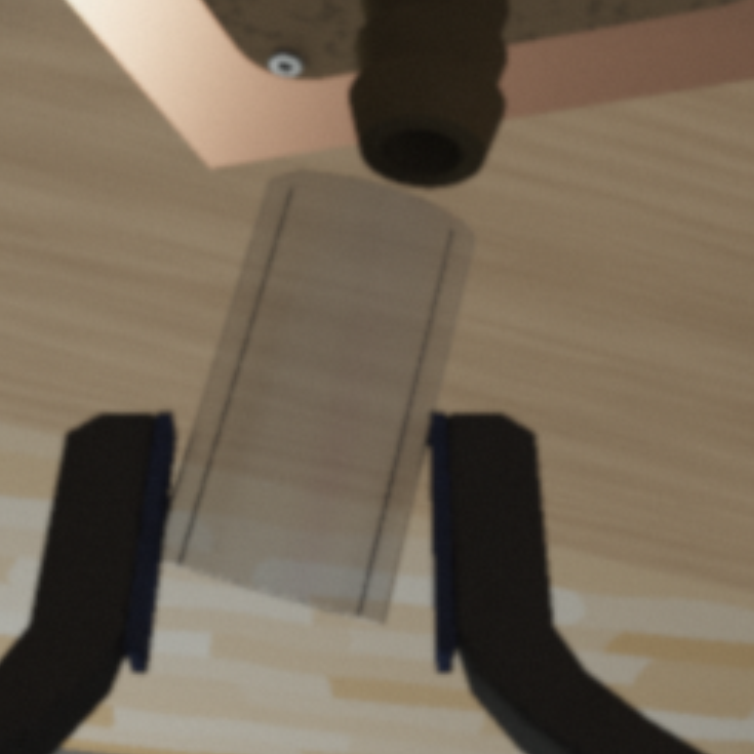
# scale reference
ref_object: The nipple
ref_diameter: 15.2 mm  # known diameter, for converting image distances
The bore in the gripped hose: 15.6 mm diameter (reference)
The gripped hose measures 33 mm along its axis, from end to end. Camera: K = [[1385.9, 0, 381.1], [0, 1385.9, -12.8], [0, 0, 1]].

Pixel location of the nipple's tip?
(422, 153)

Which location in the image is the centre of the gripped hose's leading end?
(370, 212)

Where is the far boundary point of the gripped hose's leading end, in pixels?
(373, 242)

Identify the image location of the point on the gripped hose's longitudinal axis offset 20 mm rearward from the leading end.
(311, 431)

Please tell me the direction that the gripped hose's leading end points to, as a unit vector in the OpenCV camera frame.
[0.25, -0.87, 0.42]

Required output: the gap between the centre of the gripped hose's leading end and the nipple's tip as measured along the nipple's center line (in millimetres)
5.1

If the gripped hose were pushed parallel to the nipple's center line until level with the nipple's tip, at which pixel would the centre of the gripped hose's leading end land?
(376, 166)

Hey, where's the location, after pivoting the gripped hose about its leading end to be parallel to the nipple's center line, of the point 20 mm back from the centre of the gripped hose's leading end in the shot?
(347, 419)

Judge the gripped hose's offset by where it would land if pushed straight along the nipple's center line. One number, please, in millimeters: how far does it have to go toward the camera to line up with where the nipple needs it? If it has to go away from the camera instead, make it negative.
+3.0 mm

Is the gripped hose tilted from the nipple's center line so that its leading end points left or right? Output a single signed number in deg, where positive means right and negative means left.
9

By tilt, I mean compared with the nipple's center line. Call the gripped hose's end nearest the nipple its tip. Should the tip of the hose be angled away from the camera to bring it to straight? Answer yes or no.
yes

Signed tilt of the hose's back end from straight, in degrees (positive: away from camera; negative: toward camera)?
+16°
